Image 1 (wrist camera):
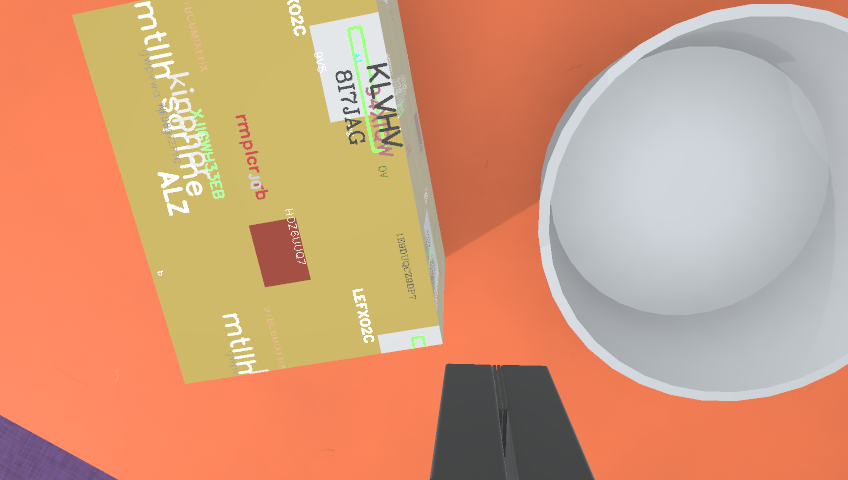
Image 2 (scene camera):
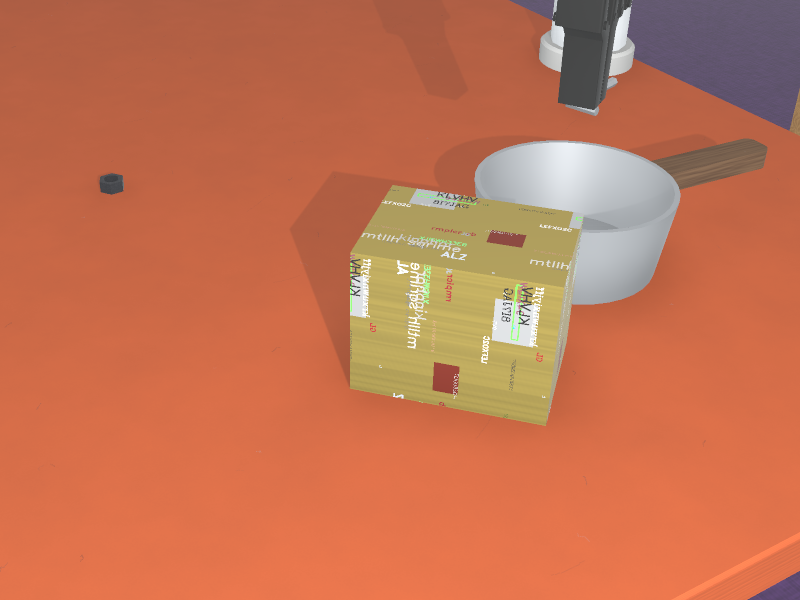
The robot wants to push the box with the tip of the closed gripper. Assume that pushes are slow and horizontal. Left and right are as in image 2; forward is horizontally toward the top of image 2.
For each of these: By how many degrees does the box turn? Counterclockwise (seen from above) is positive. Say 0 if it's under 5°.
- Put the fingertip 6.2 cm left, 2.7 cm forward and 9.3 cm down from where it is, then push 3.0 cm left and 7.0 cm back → 49
